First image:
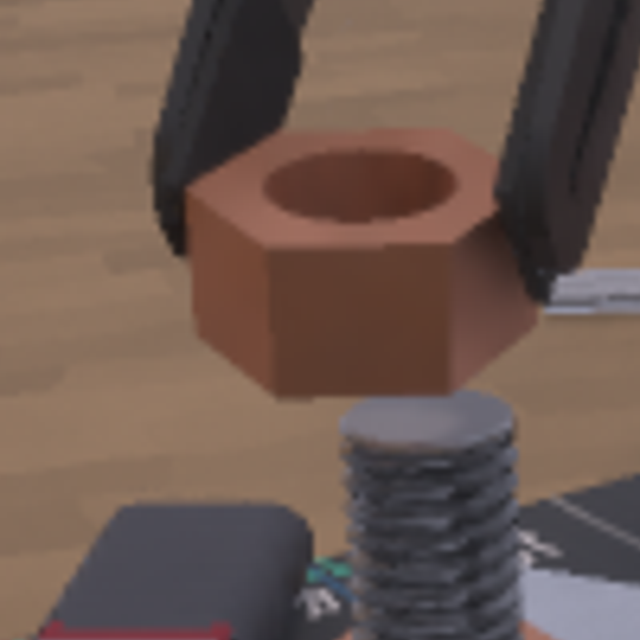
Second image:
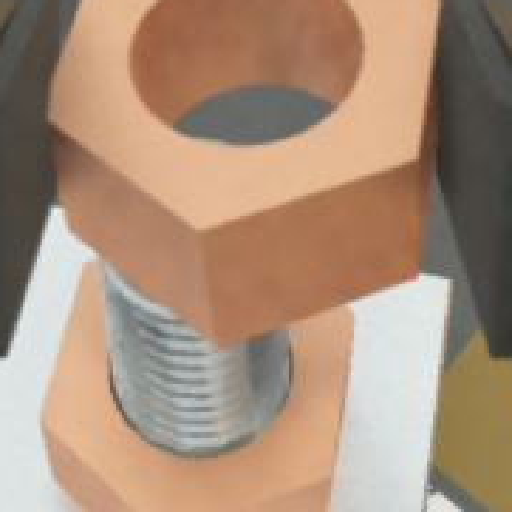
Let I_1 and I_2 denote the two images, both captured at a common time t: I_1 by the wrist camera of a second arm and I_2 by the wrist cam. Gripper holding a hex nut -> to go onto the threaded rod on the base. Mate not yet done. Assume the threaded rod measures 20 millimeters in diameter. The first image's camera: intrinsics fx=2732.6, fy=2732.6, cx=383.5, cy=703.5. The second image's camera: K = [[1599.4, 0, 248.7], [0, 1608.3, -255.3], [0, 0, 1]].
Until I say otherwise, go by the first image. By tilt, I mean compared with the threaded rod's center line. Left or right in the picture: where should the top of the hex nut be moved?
Left
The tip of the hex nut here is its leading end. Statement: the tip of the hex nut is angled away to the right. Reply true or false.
false
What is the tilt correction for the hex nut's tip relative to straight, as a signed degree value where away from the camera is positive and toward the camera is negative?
-7°
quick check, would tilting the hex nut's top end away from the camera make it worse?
no
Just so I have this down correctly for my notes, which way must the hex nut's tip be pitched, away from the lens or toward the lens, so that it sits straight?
Toward
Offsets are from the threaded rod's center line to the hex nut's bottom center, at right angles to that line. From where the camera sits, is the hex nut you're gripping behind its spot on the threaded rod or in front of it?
Behind
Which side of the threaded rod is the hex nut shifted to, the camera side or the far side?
The far side, 2 mm.
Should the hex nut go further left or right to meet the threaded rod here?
right
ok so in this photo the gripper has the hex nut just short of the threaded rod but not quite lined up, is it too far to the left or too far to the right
too far to the left
